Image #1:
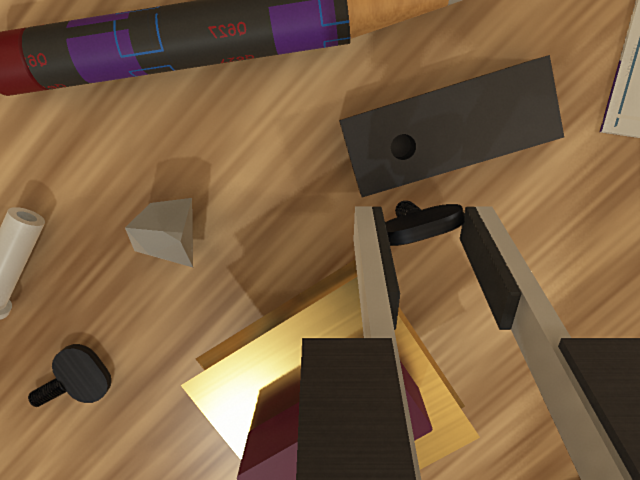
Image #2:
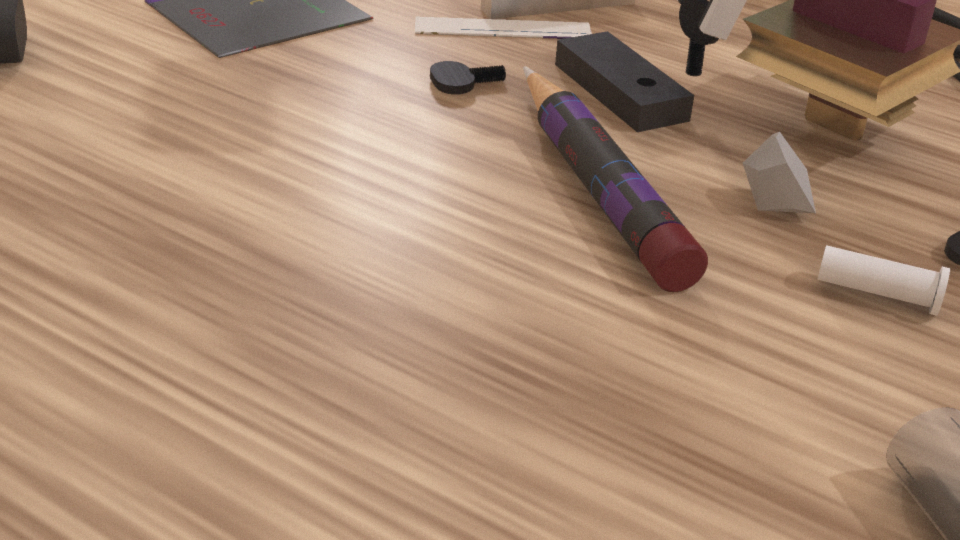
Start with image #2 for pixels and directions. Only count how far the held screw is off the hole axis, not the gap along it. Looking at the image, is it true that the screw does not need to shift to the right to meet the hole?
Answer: Yes

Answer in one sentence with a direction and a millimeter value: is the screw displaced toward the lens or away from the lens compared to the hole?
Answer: It is displaced 7.0 mm away from the lens.

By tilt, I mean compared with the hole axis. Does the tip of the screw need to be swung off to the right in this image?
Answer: No.

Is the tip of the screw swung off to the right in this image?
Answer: Yes.

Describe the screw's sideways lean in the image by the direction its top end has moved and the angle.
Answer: Left, 2°
